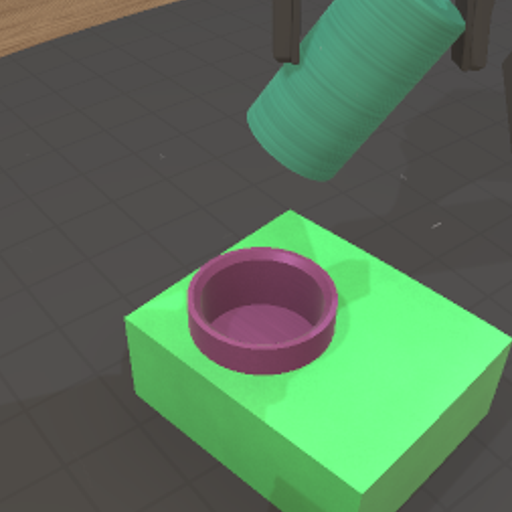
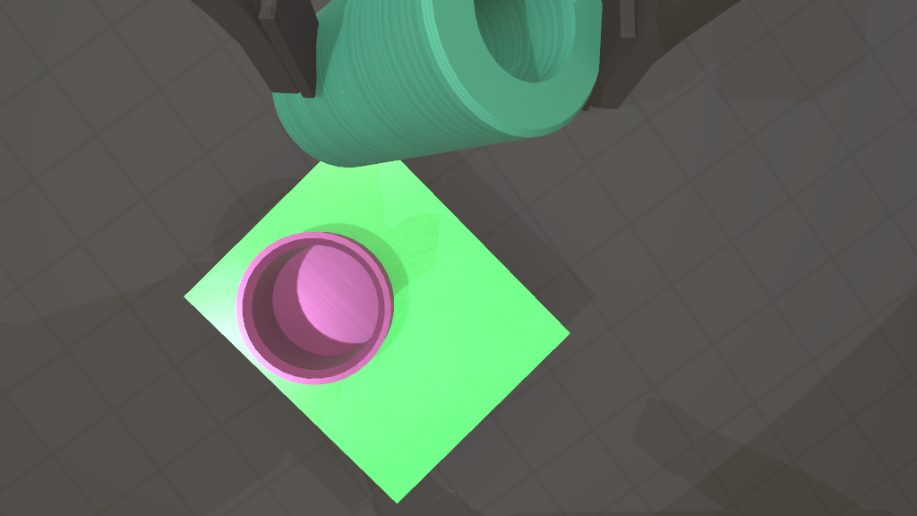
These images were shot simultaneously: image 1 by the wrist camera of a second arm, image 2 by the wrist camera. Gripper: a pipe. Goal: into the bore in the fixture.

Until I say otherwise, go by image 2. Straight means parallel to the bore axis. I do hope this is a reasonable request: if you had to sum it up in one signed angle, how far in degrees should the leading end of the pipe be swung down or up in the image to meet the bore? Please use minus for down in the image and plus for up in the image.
-2°
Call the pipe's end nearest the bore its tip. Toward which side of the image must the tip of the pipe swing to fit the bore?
Right
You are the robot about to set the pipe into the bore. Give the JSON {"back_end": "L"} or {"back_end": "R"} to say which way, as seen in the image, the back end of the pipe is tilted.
{"back_end": "R"}
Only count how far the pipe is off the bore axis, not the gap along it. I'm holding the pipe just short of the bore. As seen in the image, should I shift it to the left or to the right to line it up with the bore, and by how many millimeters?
To the left, 12.1 mm
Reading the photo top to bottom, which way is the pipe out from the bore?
Toward the top
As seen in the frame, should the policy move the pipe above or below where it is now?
Below
